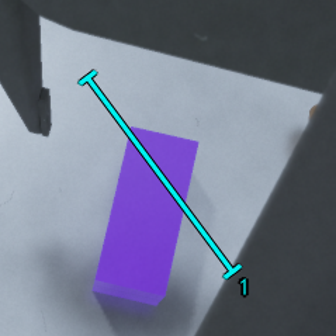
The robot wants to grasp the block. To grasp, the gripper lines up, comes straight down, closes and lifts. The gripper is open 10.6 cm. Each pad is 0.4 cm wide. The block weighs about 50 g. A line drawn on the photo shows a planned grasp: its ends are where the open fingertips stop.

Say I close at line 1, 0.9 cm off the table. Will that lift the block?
No.
